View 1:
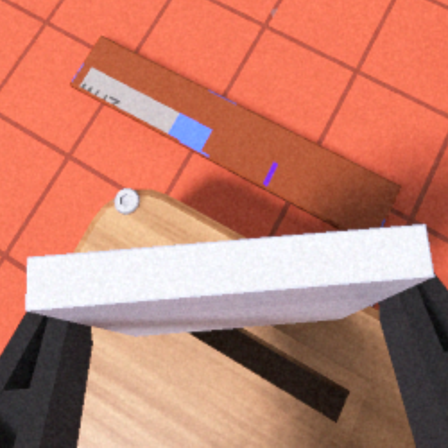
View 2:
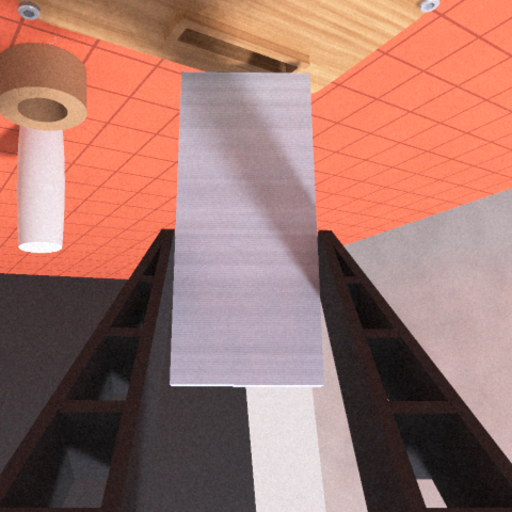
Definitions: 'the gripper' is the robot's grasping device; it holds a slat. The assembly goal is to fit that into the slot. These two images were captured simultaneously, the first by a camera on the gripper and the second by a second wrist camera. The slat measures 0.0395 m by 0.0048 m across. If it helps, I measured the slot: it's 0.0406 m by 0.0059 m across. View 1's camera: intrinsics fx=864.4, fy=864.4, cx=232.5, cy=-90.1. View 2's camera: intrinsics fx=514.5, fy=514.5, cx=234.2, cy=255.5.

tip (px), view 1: (237, 314)
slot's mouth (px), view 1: (247, 349)
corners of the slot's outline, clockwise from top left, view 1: (165, 282), (350, 391), (336, 423), (151, 310)
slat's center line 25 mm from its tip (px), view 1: (235, 306)
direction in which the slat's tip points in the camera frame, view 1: [0.01, 0.46, 0.89]
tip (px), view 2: (245, 76)
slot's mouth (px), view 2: (241, 54)
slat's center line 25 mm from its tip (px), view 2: (245, 148)
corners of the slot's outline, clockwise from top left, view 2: (186, 27), (298, 67), (286, 76), (176, 40)
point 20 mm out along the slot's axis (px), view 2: (246, 114)
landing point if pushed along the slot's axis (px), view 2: (244, 66)
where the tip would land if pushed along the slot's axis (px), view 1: (238, 316)
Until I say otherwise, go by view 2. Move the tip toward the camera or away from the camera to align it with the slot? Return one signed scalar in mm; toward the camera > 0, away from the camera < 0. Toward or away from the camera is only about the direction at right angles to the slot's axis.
6
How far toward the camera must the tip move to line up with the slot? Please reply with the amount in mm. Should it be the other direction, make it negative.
6
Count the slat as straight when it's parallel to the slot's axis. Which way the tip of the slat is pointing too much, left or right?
It points too much to the right.
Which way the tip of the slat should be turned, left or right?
It should be turned to the left.
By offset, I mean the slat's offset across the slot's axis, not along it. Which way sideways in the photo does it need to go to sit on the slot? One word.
left
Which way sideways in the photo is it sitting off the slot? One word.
right
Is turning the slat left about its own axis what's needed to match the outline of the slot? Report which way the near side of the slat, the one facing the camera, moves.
no
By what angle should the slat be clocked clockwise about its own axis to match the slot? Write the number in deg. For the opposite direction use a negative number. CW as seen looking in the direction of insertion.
33
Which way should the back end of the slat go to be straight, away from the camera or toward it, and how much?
Away from the camera, 3 degrees.
